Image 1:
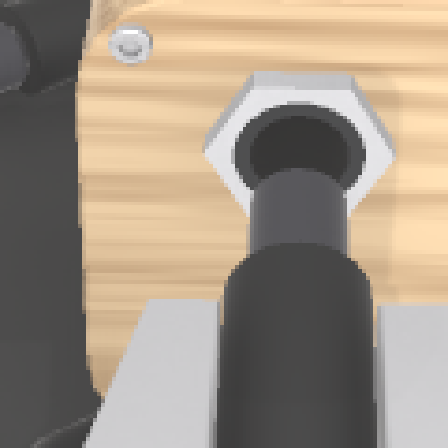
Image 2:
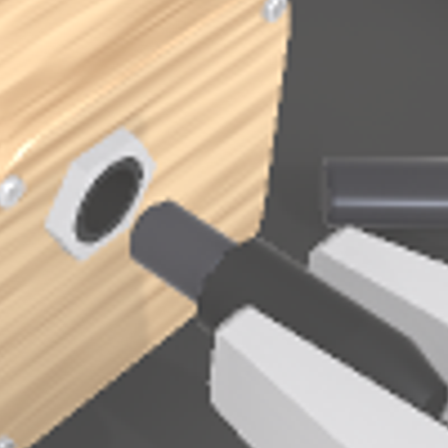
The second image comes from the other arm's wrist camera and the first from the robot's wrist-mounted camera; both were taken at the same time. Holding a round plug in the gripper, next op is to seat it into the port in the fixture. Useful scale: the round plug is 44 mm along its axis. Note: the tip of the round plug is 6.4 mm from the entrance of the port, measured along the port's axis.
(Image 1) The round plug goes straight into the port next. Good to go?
Yes. It's lined up and straight, so push it straight in.
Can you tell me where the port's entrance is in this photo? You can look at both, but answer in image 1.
(299, 156)
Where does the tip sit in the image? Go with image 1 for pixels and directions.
(299, 197)
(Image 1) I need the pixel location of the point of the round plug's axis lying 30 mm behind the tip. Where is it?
(296, 433)
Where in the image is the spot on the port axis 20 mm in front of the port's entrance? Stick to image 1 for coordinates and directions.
(297, 296)
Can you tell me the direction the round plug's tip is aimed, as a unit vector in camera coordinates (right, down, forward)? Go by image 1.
[-0.03, -0.55, 0.83]
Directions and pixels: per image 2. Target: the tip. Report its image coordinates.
(146, 225)
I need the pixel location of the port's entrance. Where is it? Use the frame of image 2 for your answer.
(108, 200)
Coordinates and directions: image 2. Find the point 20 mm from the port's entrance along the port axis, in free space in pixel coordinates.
(228, 281)
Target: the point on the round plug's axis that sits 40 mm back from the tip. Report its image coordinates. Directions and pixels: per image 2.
(398, 396)
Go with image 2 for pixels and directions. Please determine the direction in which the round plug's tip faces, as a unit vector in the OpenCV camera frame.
[-0.75, -0.49, 0.45]
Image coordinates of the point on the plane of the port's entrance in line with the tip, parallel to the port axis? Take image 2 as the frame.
(108, 200)
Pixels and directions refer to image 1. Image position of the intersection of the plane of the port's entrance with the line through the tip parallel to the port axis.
(299, 156)
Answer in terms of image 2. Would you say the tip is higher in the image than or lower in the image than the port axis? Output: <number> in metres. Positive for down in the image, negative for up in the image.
0.000
